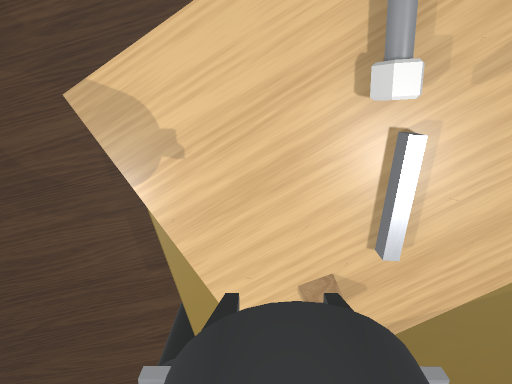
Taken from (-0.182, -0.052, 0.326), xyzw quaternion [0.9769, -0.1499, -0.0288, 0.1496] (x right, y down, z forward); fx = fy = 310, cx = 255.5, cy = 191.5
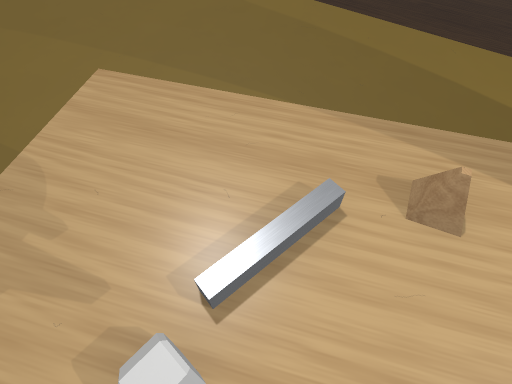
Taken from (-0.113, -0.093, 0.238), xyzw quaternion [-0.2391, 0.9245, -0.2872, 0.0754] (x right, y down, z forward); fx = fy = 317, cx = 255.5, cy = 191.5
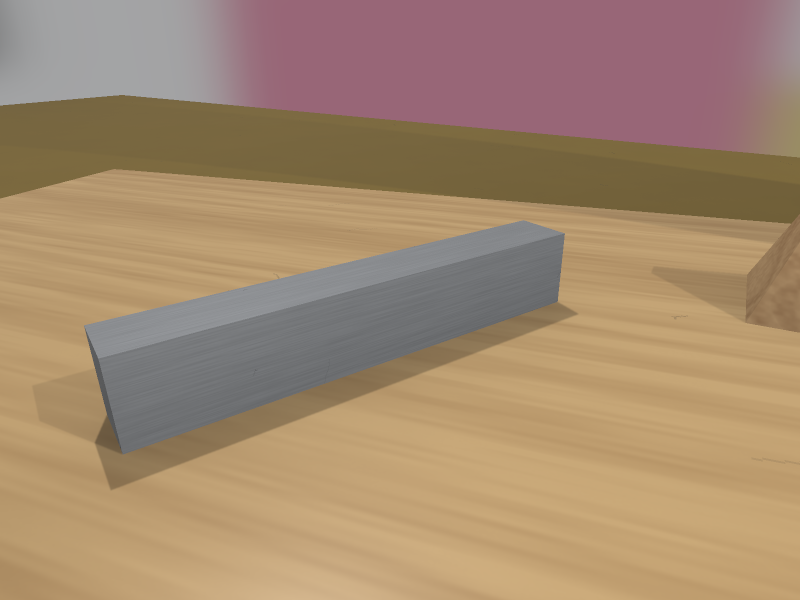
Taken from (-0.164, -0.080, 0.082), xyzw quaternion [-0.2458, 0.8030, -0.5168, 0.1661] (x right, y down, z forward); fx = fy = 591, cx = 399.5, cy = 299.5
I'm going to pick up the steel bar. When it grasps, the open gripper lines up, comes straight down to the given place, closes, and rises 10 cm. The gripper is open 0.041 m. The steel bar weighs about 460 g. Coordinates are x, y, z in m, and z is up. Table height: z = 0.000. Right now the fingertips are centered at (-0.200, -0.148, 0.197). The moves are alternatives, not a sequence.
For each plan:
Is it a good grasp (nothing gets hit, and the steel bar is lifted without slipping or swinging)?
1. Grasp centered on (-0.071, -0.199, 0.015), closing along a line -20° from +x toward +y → Yes.
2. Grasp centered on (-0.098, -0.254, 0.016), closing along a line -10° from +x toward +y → No.
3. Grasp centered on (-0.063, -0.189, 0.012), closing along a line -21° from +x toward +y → Yes.
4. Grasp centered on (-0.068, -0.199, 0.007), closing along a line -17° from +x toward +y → Yes.
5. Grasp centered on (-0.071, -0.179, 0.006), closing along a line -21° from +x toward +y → Yes.
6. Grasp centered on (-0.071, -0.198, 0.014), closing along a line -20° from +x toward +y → Yes.
